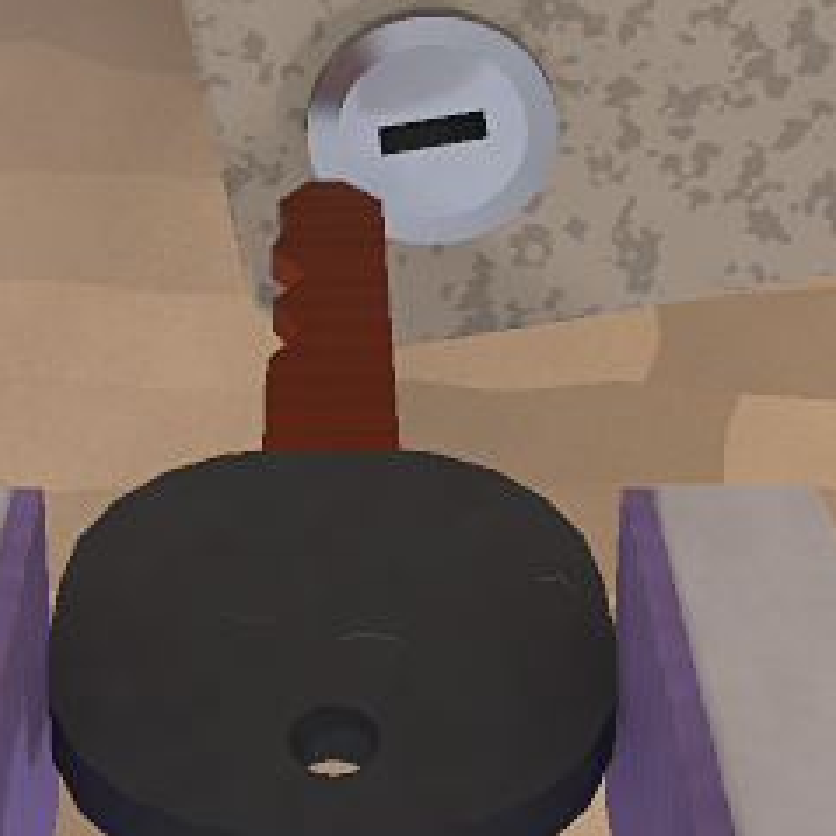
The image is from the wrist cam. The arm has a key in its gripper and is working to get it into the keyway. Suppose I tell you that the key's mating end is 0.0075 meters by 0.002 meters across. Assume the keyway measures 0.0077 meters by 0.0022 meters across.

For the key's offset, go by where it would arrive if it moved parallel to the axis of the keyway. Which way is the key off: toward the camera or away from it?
Away from the camera, 0.6 mm.
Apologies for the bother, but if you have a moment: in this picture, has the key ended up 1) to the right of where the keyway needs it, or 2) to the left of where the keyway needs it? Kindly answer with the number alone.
2
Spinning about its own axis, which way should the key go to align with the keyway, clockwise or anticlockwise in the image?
It should go anticlockwise.
